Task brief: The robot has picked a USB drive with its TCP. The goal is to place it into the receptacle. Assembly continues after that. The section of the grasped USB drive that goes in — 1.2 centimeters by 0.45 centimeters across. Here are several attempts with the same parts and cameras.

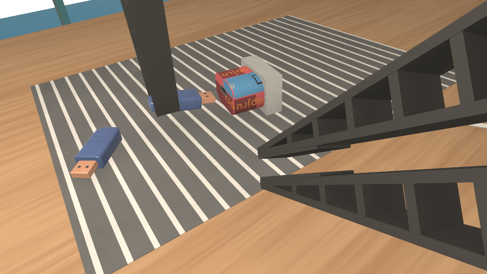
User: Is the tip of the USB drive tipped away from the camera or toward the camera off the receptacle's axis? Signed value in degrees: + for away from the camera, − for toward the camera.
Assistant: 4.0
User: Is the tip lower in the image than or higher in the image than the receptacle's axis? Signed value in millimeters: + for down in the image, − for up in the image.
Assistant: 2.5

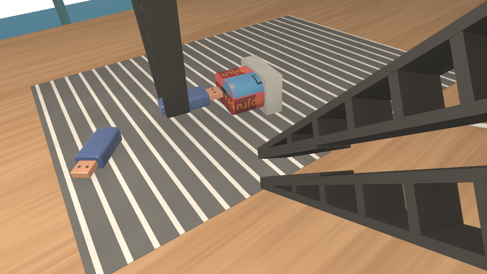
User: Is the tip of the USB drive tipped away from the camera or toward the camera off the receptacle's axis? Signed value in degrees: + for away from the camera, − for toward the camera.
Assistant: 0.0
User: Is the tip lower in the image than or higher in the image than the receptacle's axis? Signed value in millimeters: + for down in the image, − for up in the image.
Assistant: 0.0

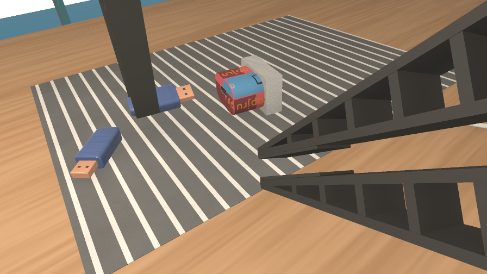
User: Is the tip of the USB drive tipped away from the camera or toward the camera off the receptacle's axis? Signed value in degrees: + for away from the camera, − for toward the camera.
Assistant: -2.3
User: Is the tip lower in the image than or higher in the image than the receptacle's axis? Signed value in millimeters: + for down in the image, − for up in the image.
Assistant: -5.5

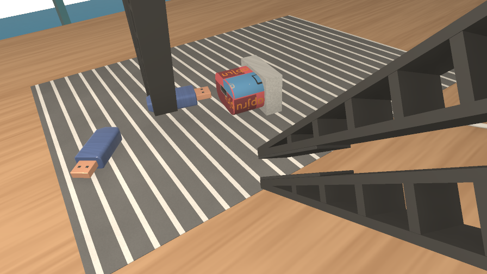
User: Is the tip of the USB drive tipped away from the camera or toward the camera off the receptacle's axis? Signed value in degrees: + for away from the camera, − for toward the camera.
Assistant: -5.7
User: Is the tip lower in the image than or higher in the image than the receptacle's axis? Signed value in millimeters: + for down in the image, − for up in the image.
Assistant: -1.9

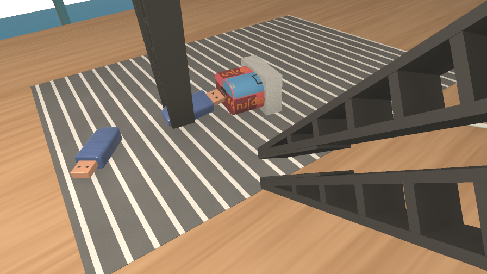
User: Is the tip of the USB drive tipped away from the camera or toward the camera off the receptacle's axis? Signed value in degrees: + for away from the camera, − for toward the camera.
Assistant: 7.0
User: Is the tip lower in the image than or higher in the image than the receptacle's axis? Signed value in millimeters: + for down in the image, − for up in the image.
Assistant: 2.7

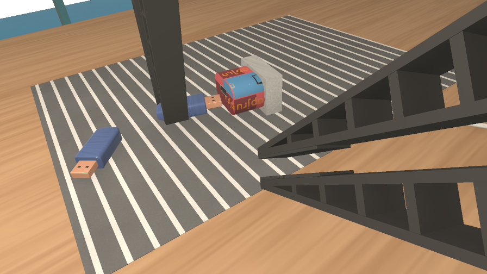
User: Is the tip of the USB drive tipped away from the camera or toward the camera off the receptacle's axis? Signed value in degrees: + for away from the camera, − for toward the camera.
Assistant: -13.1
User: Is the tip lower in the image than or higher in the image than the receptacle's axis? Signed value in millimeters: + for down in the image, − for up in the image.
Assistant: 6.4
